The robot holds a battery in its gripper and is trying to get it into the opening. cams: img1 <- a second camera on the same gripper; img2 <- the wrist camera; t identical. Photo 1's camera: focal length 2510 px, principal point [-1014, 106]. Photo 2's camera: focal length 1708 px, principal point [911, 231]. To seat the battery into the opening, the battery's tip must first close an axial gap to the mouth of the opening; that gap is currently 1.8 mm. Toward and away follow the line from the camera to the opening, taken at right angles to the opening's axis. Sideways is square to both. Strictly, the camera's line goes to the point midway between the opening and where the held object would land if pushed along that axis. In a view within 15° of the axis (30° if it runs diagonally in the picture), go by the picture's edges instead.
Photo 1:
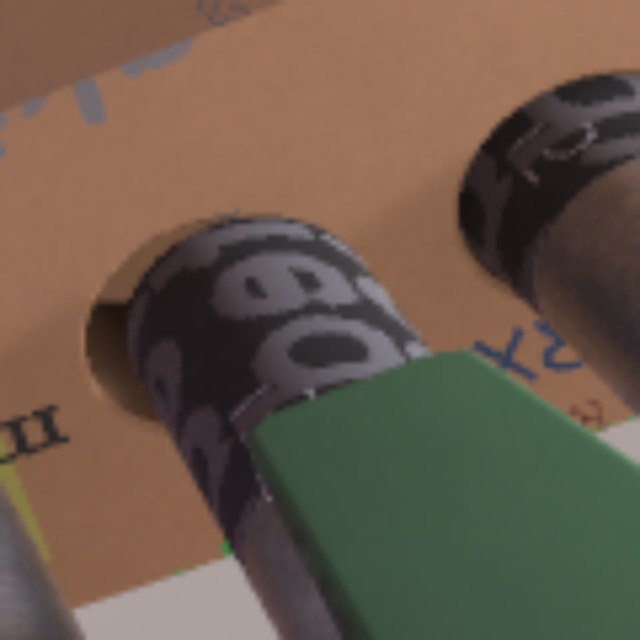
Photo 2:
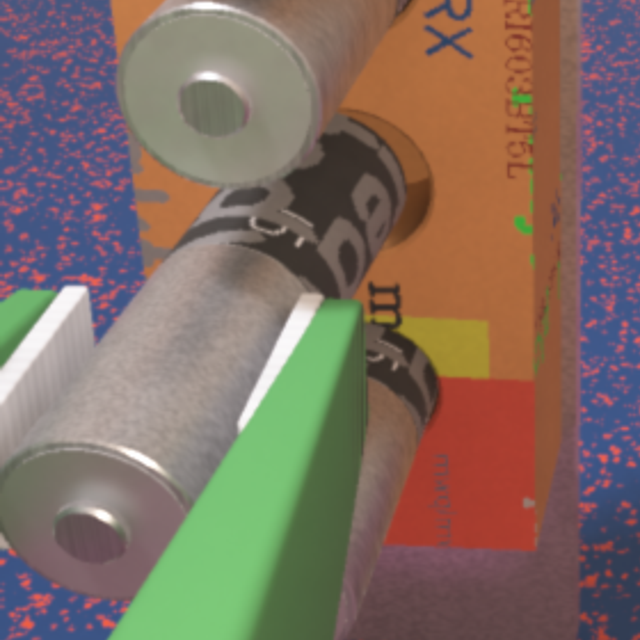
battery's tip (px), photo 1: [247, 318]
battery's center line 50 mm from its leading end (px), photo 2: [96, 525]
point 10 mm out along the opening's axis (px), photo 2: [322, 233]
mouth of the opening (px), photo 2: [349, 186]
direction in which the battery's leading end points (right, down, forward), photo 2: [0.02, -0.50, 0.86]
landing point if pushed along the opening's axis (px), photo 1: [236, 304]
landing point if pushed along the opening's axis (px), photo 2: [335, 169]
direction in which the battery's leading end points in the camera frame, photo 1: [0.15, -0.39, 0.91]

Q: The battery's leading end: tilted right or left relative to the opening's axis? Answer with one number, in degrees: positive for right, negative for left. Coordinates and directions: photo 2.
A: +2

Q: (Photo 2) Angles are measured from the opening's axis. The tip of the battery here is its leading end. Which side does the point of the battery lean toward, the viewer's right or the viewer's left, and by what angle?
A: The viewer's right, 2°

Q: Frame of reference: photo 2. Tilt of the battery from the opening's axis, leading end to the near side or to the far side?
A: near side

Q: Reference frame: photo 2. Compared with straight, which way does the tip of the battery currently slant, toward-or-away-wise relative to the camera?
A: Toward the camera
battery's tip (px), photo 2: [330, 177]

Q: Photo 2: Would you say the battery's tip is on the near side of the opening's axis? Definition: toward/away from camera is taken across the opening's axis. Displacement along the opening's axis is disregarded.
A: yes

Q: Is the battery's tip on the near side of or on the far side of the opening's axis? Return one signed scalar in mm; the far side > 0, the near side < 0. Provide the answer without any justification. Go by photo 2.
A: -0.9
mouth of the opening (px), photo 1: [213, 329]
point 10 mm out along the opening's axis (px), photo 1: [278, 416]

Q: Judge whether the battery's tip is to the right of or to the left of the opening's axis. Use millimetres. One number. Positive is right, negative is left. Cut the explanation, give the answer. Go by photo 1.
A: +1.9

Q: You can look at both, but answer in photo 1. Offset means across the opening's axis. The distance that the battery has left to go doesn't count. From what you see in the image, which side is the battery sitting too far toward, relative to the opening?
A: The right
